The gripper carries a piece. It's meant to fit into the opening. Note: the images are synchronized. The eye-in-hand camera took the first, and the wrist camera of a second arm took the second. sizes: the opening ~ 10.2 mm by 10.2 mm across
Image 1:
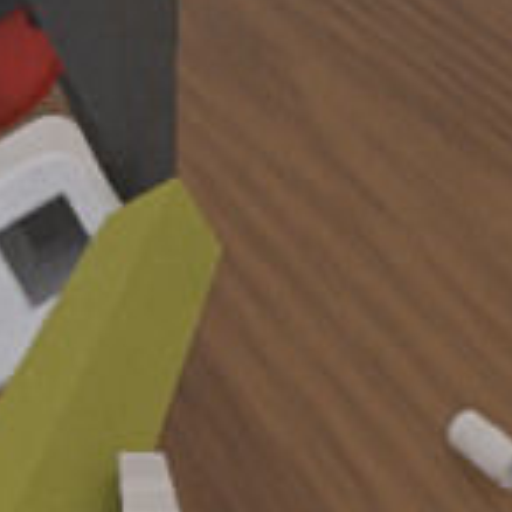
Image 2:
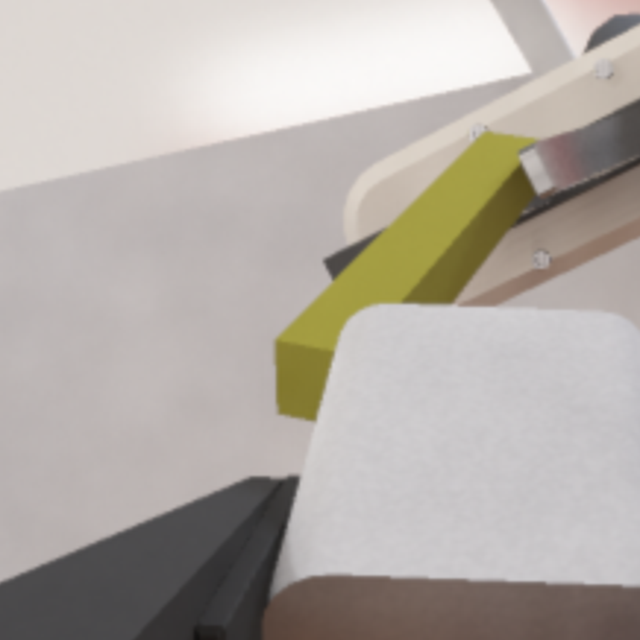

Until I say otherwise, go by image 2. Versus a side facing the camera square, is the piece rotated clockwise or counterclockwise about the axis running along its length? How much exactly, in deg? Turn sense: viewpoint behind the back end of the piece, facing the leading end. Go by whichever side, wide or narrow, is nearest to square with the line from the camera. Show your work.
Across its leading end, its midline runs from (275, 377) to (356, 393)
Square to the camera, that would run from (282, 357) to (348, 413)
So it's rolled about 35° clockwise
=> Clockwise, 35°

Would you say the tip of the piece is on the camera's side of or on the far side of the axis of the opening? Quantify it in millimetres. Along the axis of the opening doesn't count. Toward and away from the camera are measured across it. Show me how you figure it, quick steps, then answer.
Leading end at (315, 385), opening at (429, 388)
Gap along the axis ≈ 6.0 mm
Pushed straight in, it lands at (307, 413)
Its miss has a component of 48.9 px away from the camera
Scale that way ≈ 7.87 px/mm
Offset = 48.9 / 7.87 = 6.2 mm
=> Far side, 6.2 mm

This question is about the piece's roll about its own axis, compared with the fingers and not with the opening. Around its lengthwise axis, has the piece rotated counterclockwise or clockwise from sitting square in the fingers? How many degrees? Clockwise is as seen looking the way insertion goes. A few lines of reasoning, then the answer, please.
Across its leading end, its midline runs from (275, 377) to (356, 393)
Square in the fingers, that would run from (282, 398) to (349, 371)
So it's rolled about 32° counterclockwise
=> Counterclockwise, 32°

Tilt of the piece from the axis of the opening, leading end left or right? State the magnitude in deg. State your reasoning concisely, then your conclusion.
Leading end at (315, 385)
50 mm back along its center line: (454, 227)
If it were straight, that would be at (365, 213)
The difference has a component of 89.8 px right
At about 6.76 px/mm, that's 89.8 / 6.76 = 13.3 mm
Its back end leans asin(13.3 / 50) = 15° that way, so its leading end points left
=> Left, 15°
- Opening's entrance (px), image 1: (48, 251)
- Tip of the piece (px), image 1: (164, 231)
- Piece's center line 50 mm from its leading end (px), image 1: (77, 418)
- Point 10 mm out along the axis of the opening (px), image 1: (49, 268)
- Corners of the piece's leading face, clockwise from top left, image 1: (106, 215), (177, 175), (222, 248), (150, 286)
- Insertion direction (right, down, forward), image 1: [0.00, 0.00, 1.00]
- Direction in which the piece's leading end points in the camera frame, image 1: [0.22, -0.15, 0.96]
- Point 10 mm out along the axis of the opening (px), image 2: (434, 343)
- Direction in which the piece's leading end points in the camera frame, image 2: [-0.29, 0.42, -0.86]
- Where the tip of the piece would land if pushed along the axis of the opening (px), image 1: (160, 223)

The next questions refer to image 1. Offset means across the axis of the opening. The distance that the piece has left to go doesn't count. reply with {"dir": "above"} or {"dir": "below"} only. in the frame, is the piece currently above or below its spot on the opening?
{"dir": "above"}

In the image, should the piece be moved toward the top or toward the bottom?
Bottom
